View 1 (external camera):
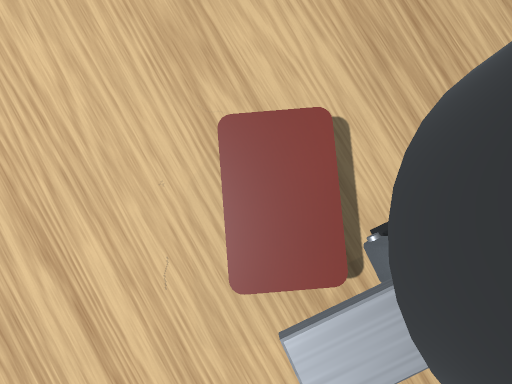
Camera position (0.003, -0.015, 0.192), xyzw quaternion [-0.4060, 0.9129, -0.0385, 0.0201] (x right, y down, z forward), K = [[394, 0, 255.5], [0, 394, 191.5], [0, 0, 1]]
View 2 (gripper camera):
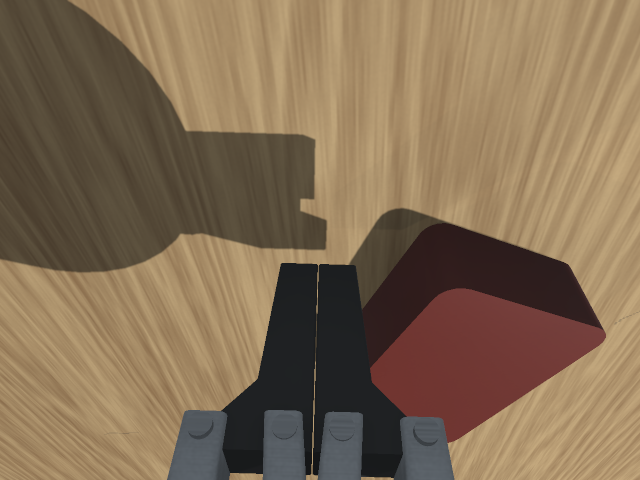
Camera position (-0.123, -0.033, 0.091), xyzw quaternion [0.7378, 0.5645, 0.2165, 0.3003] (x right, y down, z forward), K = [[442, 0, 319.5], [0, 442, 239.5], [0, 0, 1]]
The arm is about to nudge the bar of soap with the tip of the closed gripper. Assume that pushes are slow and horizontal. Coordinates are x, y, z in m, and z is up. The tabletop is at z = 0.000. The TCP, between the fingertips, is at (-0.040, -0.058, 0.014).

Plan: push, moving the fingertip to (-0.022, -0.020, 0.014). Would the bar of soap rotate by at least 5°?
Yes.

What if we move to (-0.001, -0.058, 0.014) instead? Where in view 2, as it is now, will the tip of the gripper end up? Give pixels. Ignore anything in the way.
(351, 357)

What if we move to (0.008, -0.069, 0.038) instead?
(326, 451)

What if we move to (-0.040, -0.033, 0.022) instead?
(420, 288)
